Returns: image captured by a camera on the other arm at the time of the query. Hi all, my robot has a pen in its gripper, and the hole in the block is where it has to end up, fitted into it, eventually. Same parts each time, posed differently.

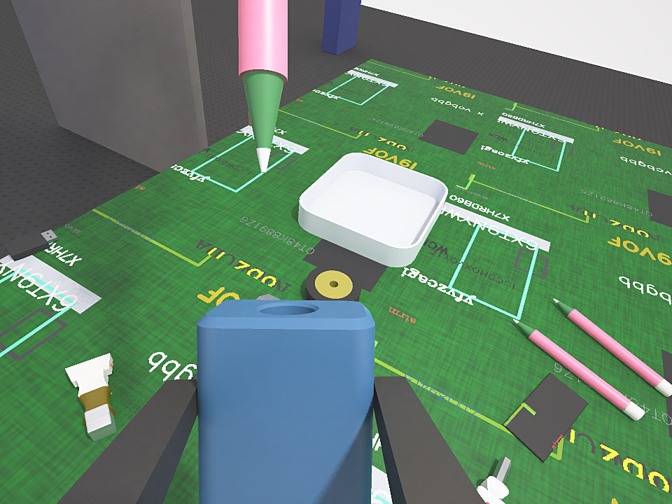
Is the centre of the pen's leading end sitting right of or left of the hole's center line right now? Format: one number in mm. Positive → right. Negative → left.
-5
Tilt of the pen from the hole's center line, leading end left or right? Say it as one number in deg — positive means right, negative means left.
0
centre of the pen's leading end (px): (263, 172)
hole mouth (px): (287, 308)

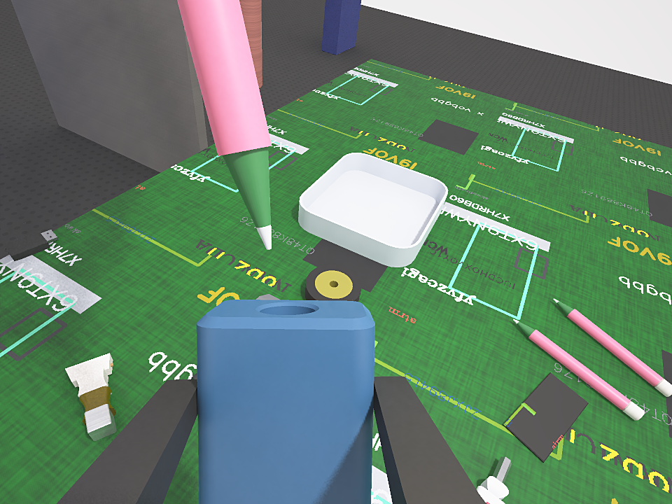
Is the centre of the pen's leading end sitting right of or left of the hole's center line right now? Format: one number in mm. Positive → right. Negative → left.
-4
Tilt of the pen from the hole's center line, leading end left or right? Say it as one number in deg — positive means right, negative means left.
+13
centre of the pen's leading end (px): (269, 248)
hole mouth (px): (287, 308)

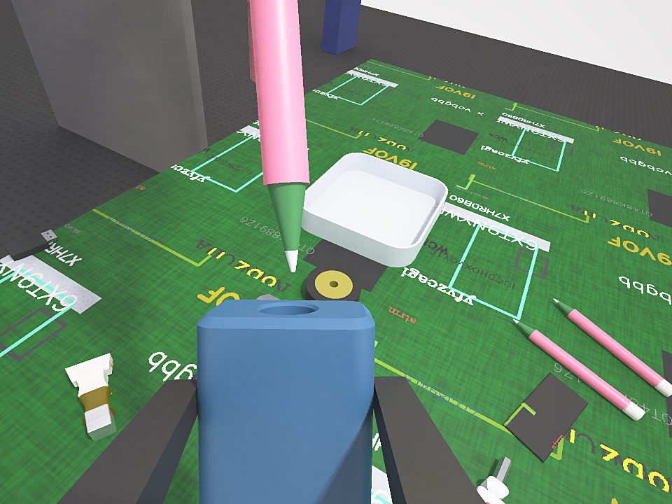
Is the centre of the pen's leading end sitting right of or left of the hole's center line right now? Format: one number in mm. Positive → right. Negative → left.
+1
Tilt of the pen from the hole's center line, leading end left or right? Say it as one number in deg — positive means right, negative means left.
+4
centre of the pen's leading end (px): (293, 271)
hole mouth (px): (287, 308)

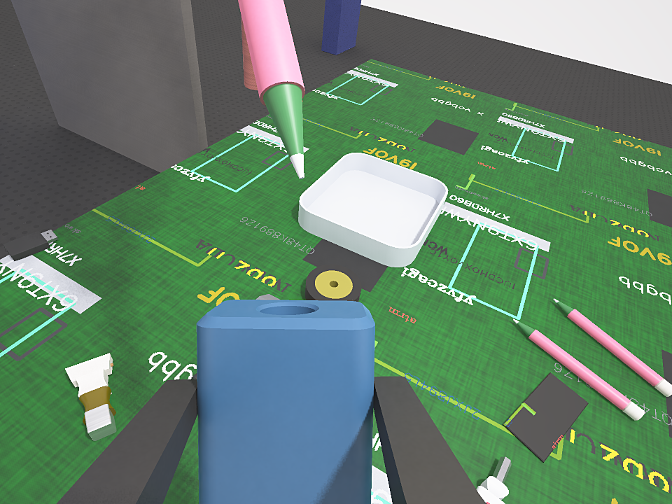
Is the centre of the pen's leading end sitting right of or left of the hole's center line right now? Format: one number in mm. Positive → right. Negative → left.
+3
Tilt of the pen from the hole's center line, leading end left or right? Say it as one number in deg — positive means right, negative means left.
+13
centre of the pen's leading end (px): (301, 178)
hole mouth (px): (287, 308)

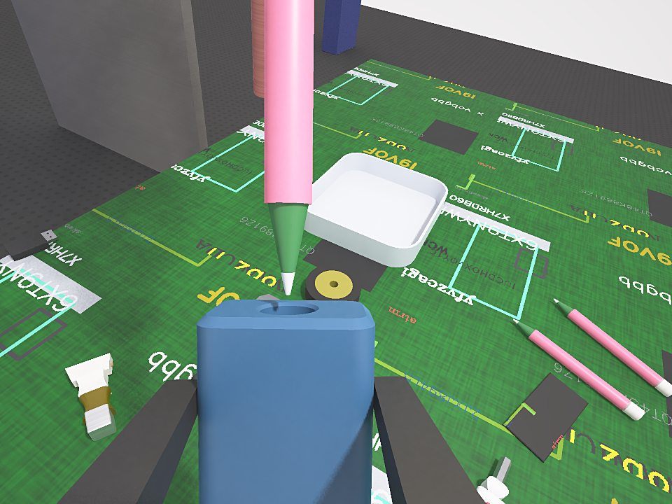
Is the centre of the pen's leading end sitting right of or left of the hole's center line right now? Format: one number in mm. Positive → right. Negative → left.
0
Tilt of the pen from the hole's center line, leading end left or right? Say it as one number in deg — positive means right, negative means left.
0
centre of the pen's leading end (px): (287, 294)
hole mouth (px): (287, 308)

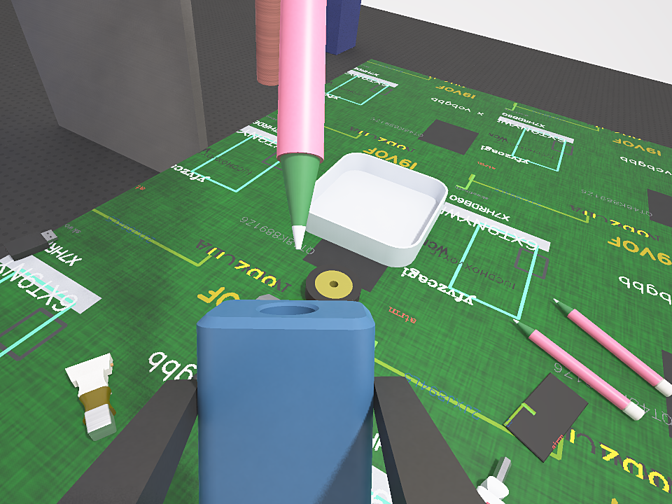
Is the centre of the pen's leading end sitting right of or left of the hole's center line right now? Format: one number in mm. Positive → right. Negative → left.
+2
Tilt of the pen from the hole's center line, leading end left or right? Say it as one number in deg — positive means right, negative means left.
-1
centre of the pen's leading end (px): (298, 249)
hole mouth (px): (287, 308)
